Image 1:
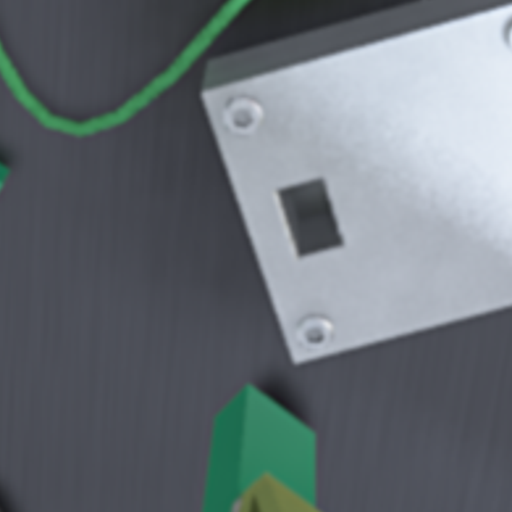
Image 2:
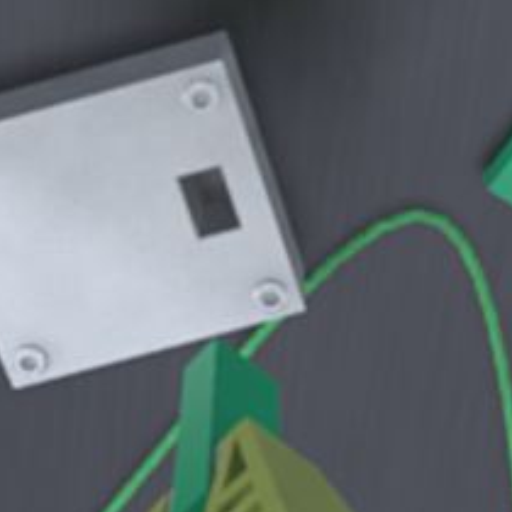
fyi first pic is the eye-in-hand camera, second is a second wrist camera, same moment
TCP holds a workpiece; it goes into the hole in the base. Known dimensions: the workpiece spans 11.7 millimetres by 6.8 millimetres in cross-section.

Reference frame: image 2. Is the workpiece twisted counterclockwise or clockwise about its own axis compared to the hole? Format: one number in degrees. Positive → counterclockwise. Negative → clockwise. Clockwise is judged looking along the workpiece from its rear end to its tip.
32
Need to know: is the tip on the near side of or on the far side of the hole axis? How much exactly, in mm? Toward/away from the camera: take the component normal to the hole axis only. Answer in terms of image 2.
Near side, 2.6 mm
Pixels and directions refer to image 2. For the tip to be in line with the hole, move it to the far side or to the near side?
Far side
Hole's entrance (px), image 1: (310, 219)
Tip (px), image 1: (265, 425)
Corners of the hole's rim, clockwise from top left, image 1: (275, 191), (323, 178), (344, 246), (298, 259)
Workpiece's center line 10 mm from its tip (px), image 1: (262, 469)
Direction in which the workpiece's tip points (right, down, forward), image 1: [-0.04, -0.42, 0.91]
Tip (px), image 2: (231, 375)
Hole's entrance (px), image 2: (209, 204)
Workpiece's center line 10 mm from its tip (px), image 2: (230, 413)
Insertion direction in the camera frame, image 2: [-0.06, -0.40, 0.91]
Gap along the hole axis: 64.0 mm
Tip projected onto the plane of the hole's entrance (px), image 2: (243, 194)
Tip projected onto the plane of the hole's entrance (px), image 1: (273, 230)
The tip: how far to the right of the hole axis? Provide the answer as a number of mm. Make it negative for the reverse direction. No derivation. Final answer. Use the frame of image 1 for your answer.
-6.4
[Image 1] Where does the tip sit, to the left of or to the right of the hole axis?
Left
